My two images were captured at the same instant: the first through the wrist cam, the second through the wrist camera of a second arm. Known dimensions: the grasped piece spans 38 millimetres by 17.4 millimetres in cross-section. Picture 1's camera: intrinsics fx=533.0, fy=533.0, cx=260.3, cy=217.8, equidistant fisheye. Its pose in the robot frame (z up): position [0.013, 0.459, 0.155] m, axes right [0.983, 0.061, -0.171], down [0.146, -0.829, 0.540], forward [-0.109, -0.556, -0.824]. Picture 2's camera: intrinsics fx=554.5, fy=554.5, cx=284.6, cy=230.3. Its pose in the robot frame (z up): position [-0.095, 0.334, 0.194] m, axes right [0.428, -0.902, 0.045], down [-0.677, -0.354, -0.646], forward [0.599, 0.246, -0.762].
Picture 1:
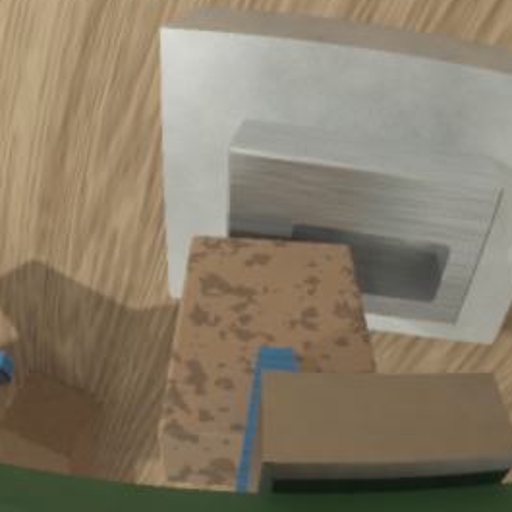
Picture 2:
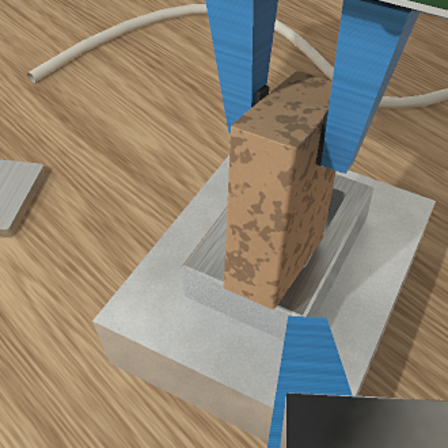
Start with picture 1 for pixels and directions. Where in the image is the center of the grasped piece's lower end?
(268, 268)

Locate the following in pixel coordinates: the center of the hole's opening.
(367, 265)

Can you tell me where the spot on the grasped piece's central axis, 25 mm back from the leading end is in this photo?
(270, 342)

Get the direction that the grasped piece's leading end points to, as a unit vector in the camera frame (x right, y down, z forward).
[0.00, -0.54, 0.84]

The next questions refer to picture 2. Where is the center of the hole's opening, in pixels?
(301, 219)

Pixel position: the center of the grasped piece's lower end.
(276, 261)

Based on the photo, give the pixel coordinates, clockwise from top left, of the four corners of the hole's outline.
(300, 176), (347, 193), (303, 270), (251, 249)

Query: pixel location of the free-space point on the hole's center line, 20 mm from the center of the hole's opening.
(306, 179)

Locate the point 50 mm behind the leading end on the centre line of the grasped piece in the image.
(294, 121)

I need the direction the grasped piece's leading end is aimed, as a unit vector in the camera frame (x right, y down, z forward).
[-0.10, 0.76, 0.64]

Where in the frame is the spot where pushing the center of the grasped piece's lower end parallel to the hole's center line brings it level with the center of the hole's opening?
(275, 271)

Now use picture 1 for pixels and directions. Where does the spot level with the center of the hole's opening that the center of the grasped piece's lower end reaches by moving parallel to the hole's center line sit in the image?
(272, 255)

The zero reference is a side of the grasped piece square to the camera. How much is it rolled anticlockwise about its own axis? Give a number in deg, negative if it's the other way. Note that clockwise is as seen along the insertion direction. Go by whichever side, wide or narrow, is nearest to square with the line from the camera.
-5.8

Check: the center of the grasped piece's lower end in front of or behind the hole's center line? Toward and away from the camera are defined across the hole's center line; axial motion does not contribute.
Behind

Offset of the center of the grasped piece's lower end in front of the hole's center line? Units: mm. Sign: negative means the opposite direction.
-1.0

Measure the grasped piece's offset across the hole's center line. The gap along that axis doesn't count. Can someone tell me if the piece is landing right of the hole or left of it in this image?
It's landing left of it.

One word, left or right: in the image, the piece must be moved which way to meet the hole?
right

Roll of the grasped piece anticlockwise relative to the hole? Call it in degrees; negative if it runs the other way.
-0.9
